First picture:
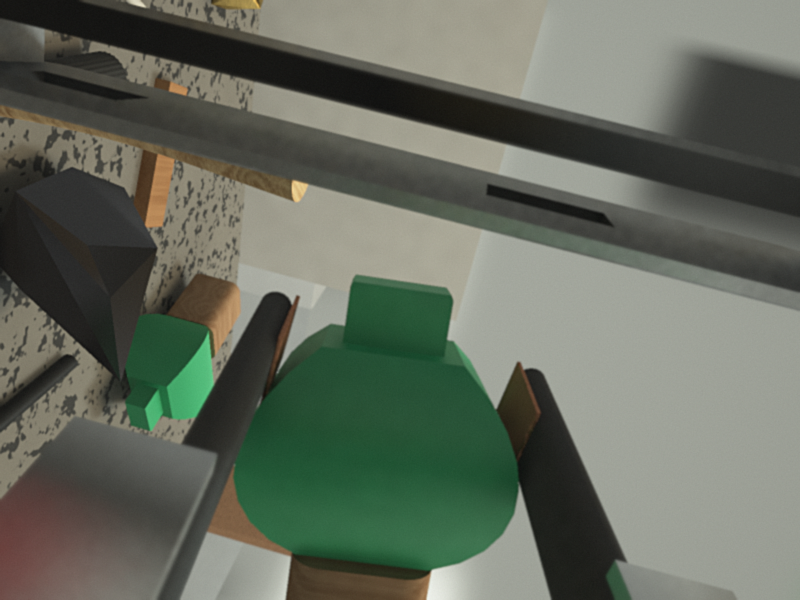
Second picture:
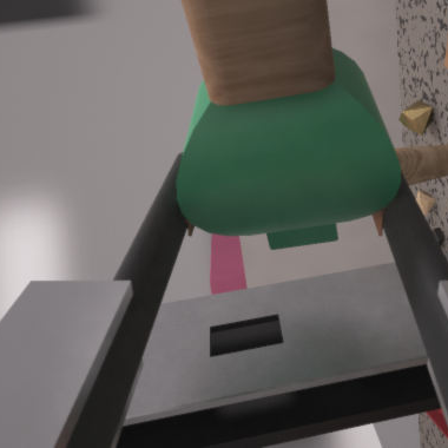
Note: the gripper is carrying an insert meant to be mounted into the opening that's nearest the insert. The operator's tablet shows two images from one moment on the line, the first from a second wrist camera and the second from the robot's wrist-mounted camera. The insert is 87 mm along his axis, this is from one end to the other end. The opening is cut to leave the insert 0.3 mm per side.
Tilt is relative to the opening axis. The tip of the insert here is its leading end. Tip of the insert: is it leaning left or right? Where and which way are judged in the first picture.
Left.
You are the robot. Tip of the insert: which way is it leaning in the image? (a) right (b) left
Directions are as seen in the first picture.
b
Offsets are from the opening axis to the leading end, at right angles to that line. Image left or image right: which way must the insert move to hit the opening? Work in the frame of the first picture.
Image right
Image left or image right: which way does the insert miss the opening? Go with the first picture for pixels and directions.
Image left
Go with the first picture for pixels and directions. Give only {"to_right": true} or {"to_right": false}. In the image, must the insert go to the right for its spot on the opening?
{"to_right": true}
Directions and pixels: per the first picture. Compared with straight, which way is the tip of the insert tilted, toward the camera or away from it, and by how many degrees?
Away from the camera, 11°
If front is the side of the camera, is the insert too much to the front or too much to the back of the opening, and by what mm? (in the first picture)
Too much to the back, 12 mm.
